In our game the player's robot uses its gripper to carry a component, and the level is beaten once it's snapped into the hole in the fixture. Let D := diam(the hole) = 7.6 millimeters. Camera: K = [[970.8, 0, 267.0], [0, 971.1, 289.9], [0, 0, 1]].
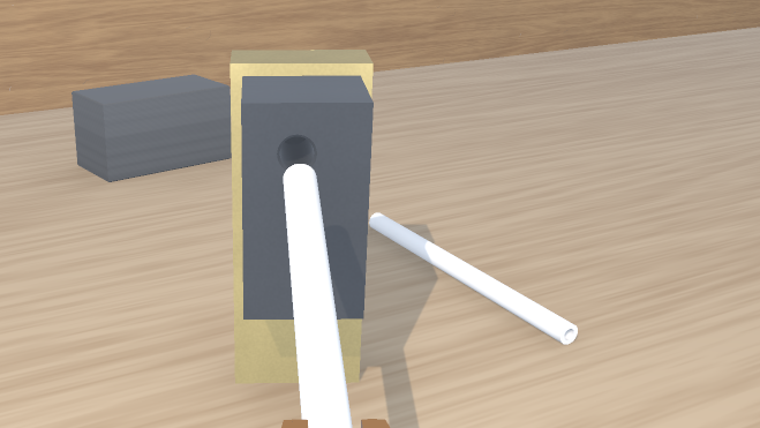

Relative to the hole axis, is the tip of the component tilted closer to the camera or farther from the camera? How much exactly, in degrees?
8.7° closer

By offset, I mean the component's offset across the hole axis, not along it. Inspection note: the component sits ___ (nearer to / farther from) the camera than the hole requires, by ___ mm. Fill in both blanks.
Nearer to, 2.3 mm

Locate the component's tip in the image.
[299, 178]

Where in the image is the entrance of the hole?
[297, 154]

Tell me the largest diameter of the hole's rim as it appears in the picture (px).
34

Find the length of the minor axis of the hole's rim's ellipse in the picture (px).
33

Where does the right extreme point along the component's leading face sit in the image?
[316, 176]

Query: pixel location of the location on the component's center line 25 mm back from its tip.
[306, 243]

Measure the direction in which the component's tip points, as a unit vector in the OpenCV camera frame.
[-0.02, -0.54, 0.84]

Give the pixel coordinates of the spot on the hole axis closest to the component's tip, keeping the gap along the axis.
[302, 189]

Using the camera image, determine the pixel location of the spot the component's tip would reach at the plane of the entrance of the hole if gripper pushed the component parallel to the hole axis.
[294, 144]

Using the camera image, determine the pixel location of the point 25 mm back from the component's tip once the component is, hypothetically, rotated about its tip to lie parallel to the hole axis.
[306, 223]
